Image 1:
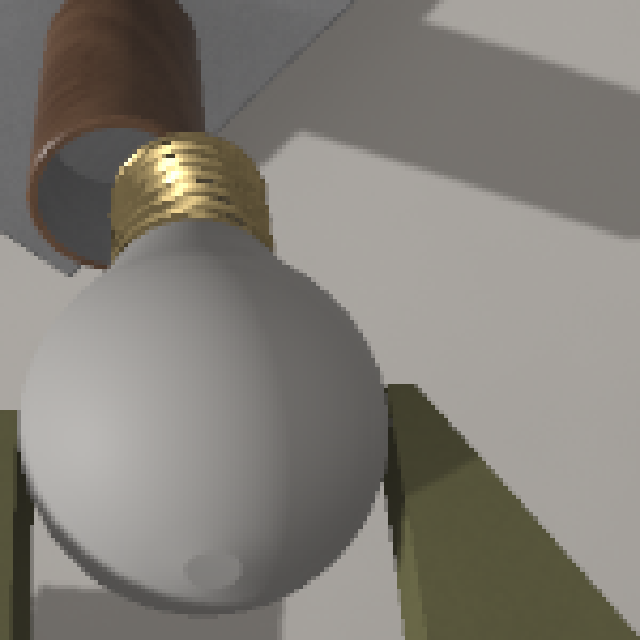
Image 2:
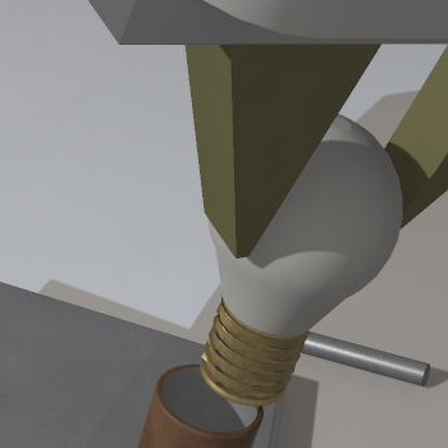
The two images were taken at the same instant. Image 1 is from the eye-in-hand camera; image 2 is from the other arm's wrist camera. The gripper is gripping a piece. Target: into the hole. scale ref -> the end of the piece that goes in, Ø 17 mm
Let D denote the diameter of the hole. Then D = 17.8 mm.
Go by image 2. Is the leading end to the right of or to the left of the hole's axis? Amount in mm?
Right, 4.2 mm
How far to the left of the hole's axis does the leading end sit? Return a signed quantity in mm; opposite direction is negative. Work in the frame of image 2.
-4.2
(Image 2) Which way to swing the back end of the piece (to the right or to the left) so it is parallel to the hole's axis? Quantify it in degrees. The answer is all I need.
Left, 1°
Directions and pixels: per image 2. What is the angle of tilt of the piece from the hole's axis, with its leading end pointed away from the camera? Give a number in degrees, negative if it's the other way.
+1
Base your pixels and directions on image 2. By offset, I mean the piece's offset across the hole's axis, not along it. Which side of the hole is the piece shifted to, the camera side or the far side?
The far side, 6.4 mm.
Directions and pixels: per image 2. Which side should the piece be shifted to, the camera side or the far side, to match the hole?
The camera side, 6.4 mm.
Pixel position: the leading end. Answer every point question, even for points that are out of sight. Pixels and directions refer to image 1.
(188, 195)
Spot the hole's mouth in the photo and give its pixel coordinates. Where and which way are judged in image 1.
(118, 198)
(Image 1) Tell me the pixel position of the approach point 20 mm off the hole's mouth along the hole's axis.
(117, 309)
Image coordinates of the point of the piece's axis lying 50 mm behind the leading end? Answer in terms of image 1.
(211, 547)
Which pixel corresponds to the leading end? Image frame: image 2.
(242, 378)
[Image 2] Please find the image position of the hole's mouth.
(210, 398)
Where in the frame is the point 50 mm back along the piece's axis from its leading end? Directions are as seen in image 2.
(332, 136)
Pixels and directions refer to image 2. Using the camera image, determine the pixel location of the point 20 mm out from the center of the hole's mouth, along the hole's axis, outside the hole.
(240, 310)
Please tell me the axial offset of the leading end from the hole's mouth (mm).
2.0 mm
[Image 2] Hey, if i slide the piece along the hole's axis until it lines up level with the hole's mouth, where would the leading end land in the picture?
(239, 386)
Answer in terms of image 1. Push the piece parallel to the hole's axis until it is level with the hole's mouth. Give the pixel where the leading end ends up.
(187, 185)
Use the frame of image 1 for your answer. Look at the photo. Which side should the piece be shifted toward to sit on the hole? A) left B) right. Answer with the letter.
A
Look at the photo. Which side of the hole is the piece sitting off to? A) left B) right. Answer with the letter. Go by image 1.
B
